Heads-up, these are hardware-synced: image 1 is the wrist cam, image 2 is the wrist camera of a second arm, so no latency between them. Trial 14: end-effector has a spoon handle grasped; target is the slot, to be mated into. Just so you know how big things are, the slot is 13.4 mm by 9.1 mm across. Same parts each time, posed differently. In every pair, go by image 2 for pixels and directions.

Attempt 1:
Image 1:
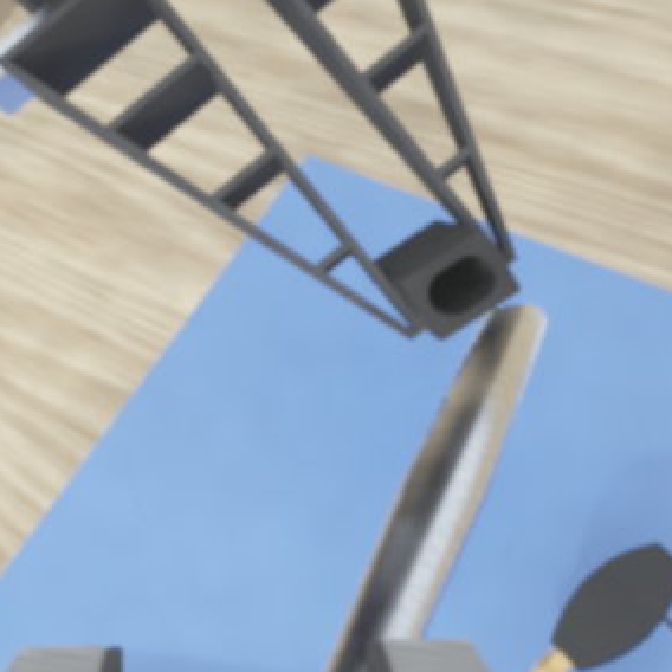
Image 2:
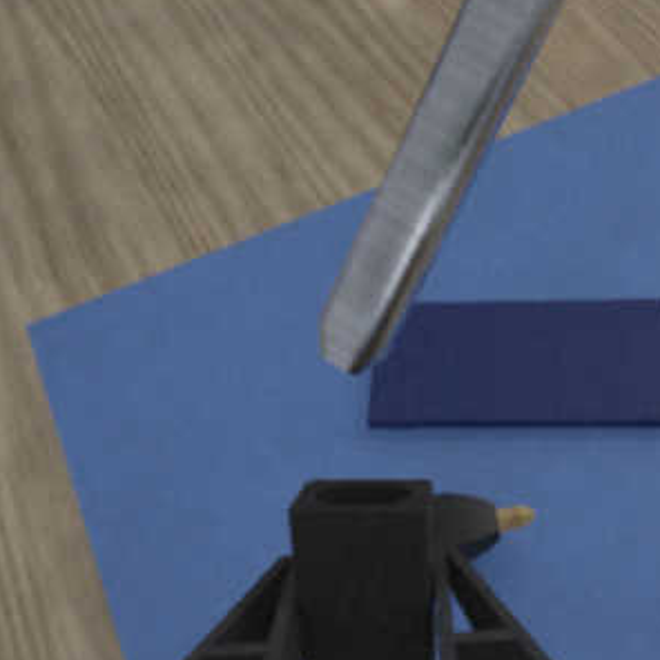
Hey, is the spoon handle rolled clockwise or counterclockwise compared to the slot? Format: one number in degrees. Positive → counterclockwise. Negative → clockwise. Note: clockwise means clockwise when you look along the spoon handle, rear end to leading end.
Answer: -17
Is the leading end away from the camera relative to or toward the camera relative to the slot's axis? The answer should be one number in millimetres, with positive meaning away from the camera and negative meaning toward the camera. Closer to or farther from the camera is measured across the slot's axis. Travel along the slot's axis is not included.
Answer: 5.8
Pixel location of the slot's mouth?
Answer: (363, 494)

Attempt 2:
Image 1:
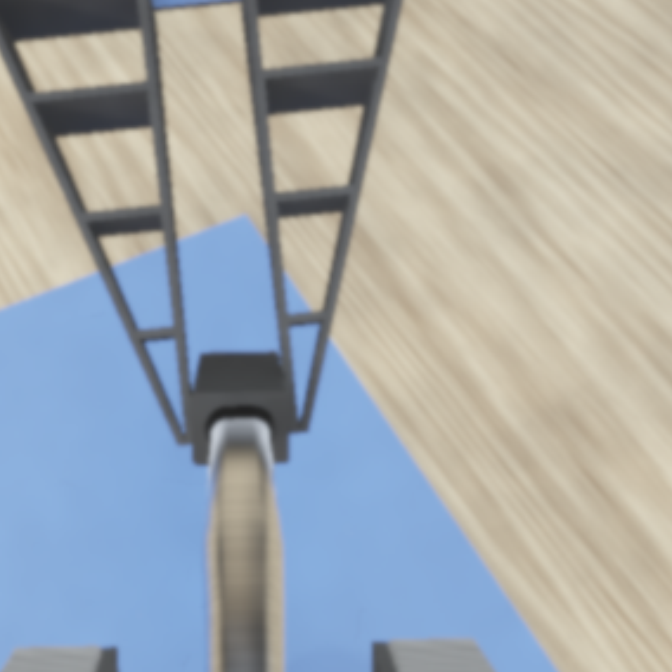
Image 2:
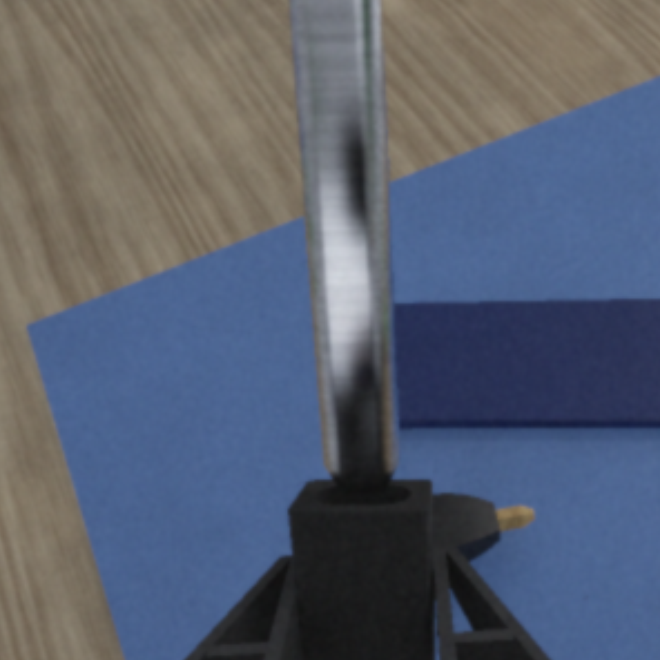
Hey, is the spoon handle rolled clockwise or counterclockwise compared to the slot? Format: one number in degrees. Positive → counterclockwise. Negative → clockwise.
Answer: 0
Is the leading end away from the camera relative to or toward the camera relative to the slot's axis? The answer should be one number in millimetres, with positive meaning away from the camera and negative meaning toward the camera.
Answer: 0.0
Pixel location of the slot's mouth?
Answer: (363, 494)

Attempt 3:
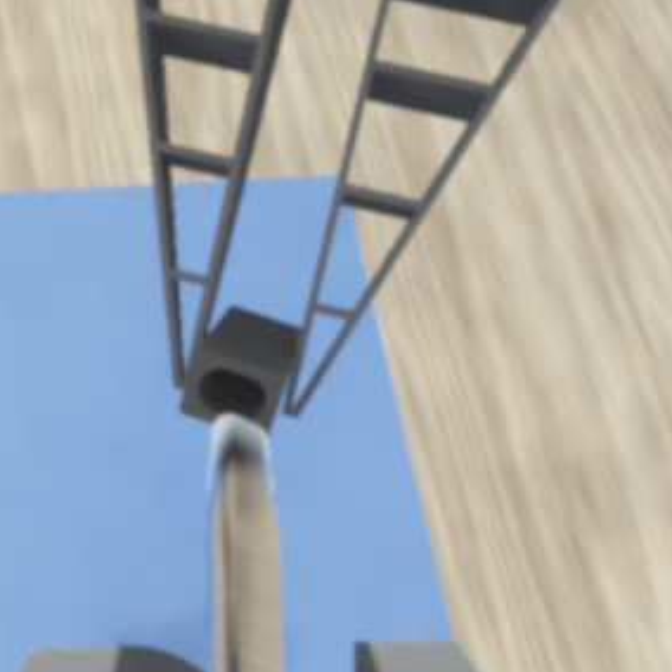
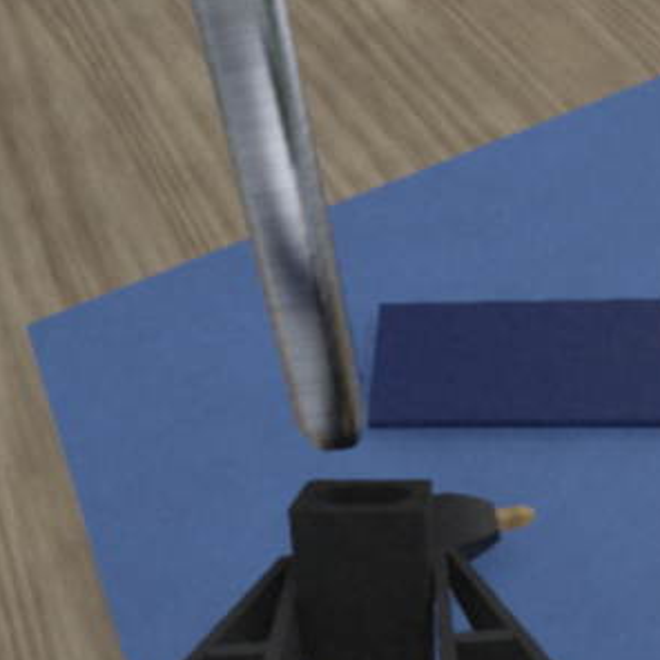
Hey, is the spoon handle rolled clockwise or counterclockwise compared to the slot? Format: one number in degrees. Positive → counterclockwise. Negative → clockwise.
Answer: -10
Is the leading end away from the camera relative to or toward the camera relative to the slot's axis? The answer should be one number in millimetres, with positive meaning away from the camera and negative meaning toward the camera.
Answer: 4.5
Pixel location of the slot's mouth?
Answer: (363, 494)

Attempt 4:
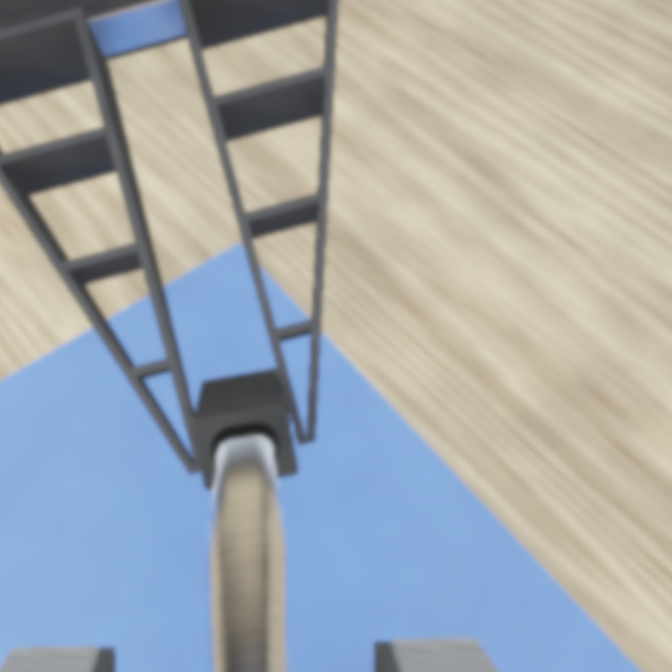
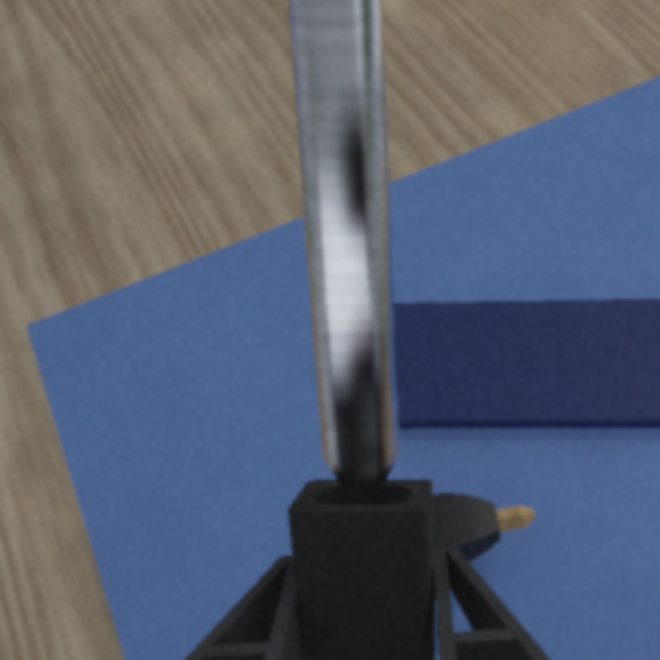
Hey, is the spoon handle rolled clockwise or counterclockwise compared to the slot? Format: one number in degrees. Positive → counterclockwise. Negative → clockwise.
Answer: 0
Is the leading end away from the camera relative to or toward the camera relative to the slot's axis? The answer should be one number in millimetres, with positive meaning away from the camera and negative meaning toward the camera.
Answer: -0.3
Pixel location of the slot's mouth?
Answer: (363, 494)
